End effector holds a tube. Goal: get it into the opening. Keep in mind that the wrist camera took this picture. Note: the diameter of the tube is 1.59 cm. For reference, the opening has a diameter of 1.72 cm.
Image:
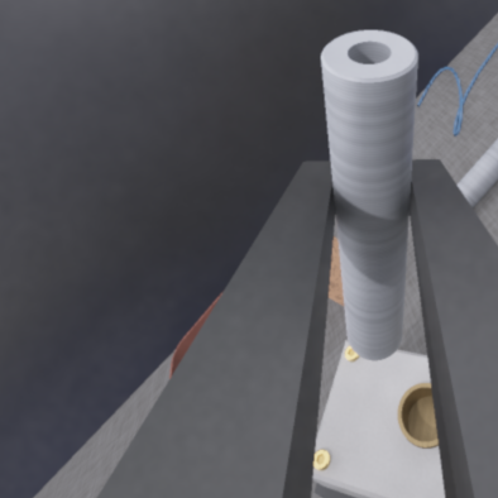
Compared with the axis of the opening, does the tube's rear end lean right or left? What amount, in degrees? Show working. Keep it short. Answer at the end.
Tip at x=374, y=332
50 mm back along its center line: x=372, y=219
If it were straight, that would be at x=309, y=236
The difference has a component of 60.6 px right
At about 4.39 px/mm, that's 60.6 / 4.39 = 13.8 mm
Its rear end leans asin(13.8 / 50) = 16° that way, so its tip points left
So: Right, 16°
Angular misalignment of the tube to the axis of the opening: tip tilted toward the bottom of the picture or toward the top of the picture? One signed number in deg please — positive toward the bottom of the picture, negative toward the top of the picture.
+3
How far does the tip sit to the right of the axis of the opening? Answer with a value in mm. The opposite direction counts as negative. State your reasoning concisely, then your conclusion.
Tip at x=374, y=332, opening at x=424, y=413
Gap along the axis ≈ 58.8 mm
Pushed straight in, it lands at x=420, y=400
Its miss has a component of 2.9 px left
Scale that way ≈ 2.73 px/mm
Offset = 2.9 / 2.73 = 1.1 mm
So: -1.1
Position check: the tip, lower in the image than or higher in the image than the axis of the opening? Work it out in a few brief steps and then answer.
Tip at x=374, y=332, opening at x=424, y=413
Gap along the axis ≈ 58.8 mm
Pushed straight in, it lands at x=420, y=400
Its miss has a component of 14.0 px toward the top of the picture
Scale that way ≈ 3.13 px/mm
Offset = 14.0 / 3.13 = 4.5 mm
So: Higher
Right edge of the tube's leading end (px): x=402, y=332
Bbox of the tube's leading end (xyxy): [347, 306, 402, 360]
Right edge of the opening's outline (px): x=448, y=411
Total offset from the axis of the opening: 4.6 mm
